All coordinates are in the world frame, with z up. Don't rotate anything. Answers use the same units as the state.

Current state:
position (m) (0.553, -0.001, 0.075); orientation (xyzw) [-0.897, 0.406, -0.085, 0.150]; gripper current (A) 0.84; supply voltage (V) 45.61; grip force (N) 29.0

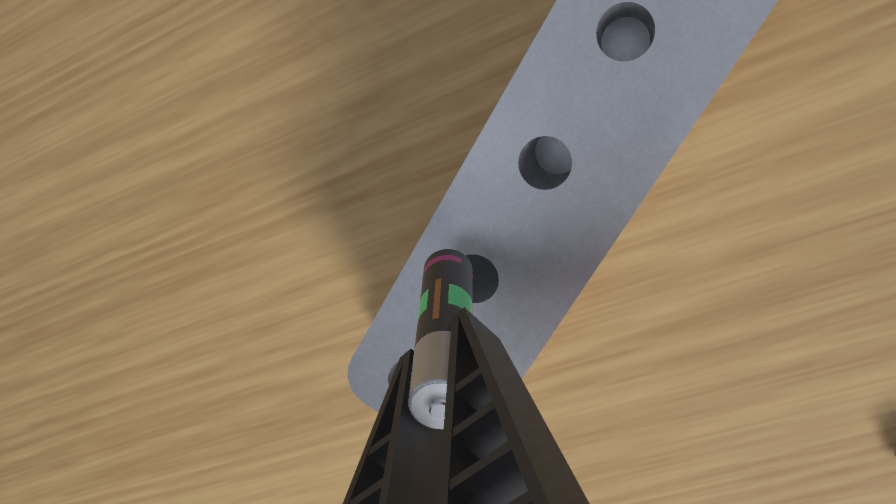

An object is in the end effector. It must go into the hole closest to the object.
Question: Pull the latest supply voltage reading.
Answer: 45.61 V
